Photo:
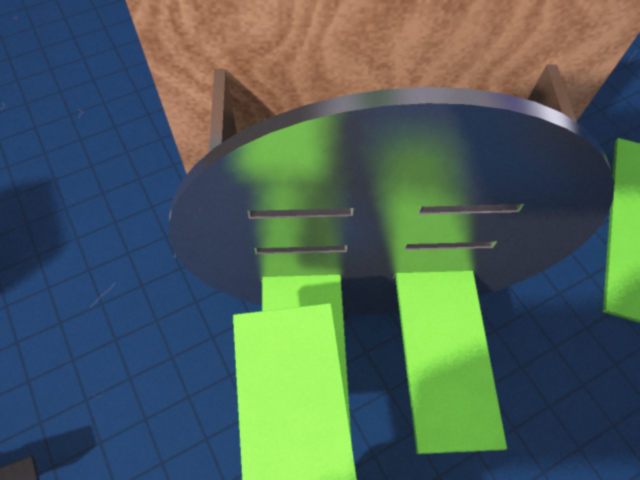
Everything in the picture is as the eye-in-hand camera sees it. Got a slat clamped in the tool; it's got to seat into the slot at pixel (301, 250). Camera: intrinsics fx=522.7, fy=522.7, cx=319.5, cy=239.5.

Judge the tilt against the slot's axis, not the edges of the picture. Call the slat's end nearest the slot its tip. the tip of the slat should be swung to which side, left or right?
right

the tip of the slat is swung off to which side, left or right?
left

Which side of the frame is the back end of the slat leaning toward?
Right

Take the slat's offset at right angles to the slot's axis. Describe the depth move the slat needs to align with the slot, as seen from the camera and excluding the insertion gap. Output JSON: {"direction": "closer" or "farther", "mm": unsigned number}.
{"direction": "farther", "mm": 7.0}

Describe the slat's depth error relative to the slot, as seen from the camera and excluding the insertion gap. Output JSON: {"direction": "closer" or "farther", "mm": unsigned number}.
{"direction": "closer", "mm": 7.0}

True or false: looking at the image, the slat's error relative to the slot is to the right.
False

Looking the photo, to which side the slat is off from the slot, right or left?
Left

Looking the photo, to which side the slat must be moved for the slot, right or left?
Right
